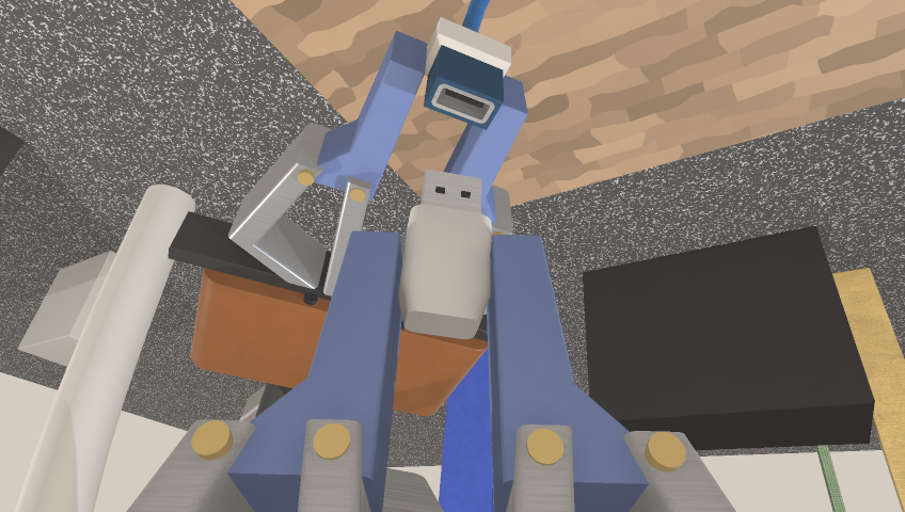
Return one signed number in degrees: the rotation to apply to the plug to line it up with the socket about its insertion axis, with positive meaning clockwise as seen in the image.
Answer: 12
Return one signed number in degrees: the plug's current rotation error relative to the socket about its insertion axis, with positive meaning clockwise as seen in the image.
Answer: -12
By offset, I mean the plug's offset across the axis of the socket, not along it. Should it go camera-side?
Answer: Yes.
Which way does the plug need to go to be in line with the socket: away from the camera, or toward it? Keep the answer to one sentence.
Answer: It needs to go toward the camera.
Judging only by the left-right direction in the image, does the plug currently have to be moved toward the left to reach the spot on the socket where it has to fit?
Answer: No
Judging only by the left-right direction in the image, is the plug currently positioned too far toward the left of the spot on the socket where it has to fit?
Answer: Yes
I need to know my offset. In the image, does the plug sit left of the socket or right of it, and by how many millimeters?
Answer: Left of it, 1.2 mm
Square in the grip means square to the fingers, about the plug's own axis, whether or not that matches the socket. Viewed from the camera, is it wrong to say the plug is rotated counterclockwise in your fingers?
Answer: Yes
